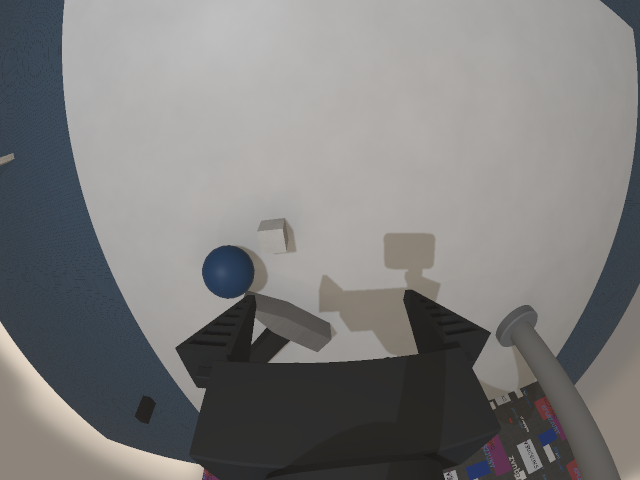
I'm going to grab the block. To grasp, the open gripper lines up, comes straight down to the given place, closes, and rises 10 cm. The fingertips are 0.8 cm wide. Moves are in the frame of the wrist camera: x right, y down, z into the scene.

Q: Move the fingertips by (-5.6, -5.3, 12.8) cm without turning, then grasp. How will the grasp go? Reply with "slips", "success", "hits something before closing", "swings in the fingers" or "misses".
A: success

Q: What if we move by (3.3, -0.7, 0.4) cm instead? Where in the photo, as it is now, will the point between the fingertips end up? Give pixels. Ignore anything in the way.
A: (387, 285)

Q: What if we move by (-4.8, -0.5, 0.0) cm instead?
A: (247, 289)

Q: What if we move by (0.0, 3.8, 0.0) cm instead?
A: (330, 359)

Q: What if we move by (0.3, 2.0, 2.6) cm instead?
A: (333, 319)

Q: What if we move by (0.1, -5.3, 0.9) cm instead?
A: (331, 206)

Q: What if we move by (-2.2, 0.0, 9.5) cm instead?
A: (303, 276)

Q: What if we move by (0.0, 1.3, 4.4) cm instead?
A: (328, 303)

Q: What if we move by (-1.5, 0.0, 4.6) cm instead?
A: (307, 285)
